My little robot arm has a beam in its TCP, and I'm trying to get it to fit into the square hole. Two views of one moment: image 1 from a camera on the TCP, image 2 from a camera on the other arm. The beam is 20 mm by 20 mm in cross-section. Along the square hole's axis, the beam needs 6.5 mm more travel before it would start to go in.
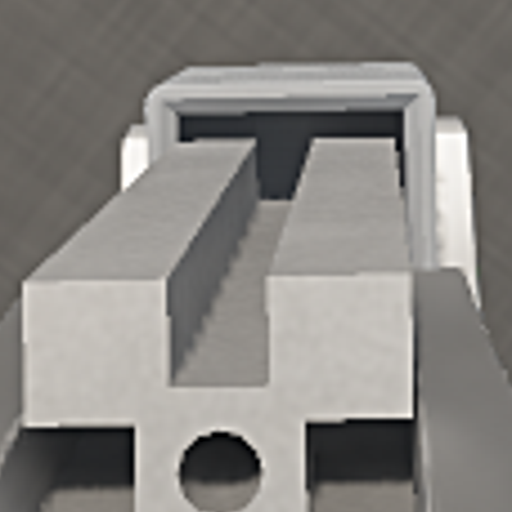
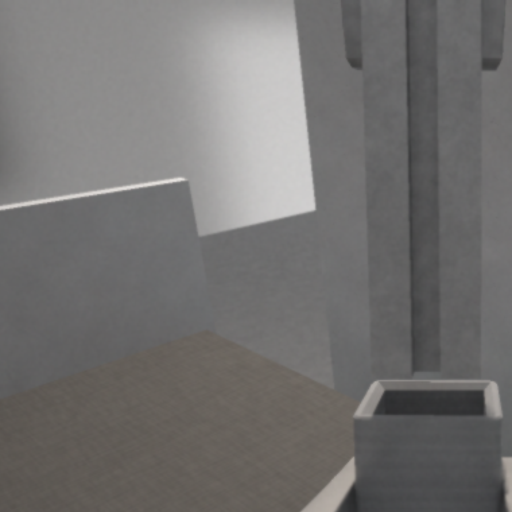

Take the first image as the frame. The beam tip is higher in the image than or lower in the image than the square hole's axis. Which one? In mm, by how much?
lower, 1.2 mm
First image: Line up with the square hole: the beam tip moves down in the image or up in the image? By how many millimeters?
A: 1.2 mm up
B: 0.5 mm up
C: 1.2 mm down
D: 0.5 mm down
A
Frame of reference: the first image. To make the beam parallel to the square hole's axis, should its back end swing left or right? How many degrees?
0°
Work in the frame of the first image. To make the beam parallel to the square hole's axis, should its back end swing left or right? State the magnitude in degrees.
0°
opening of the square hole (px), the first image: (292, 227)
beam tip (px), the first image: (286, 249)
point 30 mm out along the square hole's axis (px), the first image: (280, 273)
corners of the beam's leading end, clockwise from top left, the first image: (175, 141), (394, 137), (399, 357), (178, 362)
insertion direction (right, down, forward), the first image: [-0.02, 0.06, 1.00]
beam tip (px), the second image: (429, 366)
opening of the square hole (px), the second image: (431, 396)
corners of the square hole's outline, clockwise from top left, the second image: (384, 383), (484, 383), (486, 413), (369, 412)
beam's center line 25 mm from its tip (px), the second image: (427, 238)
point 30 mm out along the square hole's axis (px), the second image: (430, 246)
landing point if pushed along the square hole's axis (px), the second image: (429, 398)
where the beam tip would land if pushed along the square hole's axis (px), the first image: (289, 240)
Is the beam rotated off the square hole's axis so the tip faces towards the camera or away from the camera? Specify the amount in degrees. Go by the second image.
0°
